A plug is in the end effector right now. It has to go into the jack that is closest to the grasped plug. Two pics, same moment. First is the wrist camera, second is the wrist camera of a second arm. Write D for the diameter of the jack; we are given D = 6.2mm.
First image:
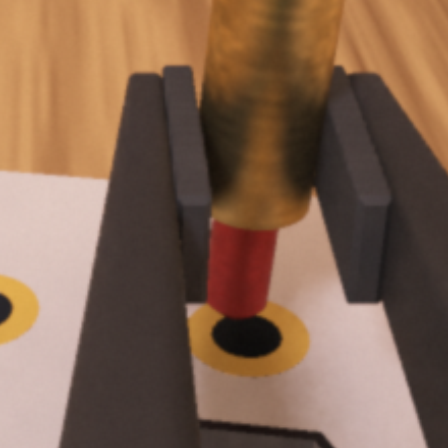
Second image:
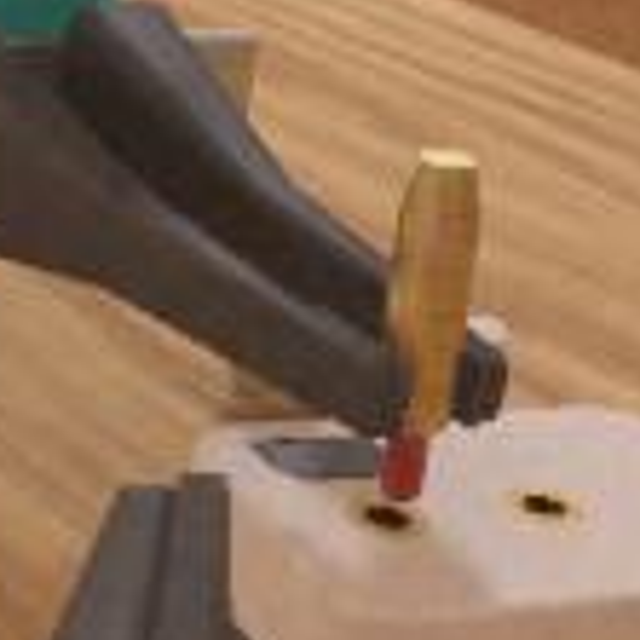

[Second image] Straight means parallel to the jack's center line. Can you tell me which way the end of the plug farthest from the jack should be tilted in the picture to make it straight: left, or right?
Right
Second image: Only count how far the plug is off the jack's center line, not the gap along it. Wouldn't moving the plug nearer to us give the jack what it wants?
Yes
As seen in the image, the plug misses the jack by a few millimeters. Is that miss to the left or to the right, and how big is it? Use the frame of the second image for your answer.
To the right, 1 mm
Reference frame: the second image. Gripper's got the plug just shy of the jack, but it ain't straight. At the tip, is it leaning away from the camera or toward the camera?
Away
